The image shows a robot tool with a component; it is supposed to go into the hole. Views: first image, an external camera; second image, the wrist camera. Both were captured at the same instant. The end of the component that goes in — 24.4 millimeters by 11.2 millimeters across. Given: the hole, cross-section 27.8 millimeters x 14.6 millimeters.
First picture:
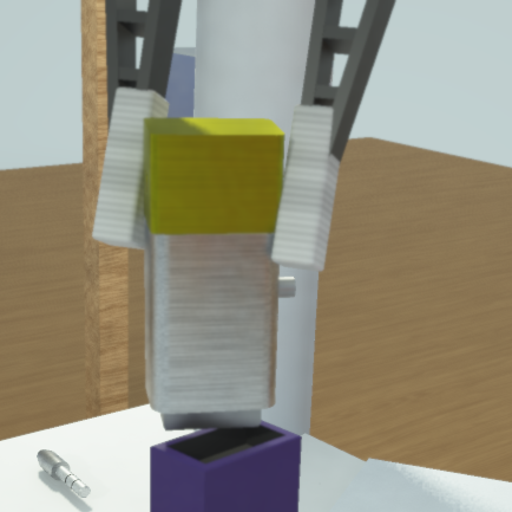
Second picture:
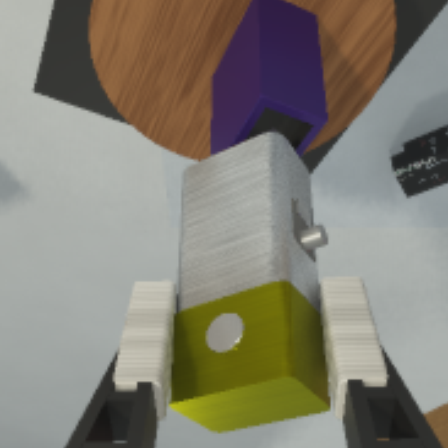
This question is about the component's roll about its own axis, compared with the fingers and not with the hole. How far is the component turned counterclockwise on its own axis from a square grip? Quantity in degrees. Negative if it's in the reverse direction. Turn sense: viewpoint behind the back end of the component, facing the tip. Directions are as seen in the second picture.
29
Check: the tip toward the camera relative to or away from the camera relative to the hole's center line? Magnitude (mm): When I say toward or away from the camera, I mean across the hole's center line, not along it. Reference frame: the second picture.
Toward, 2 mm
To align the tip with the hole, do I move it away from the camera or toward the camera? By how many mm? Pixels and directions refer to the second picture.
Away, 2 mm
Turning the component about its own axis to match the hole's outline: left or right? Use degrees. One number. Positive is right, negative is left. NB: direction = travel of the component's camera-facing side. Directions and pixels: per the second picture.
-35
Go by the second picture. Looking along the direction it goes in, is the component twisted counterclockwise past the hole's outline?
No.
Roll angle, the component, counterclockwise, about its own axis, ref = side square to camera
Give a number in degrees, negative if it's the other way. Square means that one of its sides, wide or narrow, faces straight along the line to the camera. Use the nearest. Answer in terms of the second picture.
28
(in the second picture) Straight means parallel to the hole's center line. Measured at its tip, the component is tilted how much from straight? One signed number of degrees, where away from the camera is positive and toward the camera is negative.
-2°
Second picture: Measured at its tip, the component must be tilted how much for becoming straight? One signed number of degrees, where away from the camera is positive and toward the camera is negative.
+2°
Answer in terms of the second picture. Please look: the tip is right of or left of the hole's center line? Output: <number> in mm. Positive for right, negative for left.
-6
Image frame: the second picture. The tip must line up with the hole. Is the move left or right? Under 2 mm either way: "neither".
Right
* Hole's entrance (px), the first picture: [227, 440]
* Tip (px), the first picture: [209, 420]
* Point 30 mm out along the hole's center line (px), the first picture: [230, 326]
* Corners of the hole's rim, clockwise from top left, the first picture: [165, 446], [247, 418], [286, 435], [205, 464]
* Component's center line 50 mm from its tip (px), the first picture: [211, 228]
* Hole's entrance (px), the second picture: [265, 152]
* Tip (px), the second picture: [245, 157]
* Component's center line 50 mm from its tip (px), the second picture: [248, 312]
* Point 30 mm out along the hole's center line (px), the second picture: [268, 235]
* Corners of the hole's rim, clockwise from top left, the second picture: [265, 106], [314, 125], [265, 191], [221, 176]
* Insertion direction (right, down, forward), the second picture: [0.01, -0.87, 0.50]
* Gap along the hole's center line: 4 mm
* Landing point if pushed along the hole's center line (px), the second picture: [245, 147]
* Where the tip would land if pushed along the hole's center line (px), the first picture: [209, 434]
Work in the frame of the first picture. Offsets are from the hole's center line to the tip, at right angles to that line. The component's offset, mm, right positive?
-5 mm
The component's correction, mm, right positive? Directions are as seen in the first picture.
5 mm
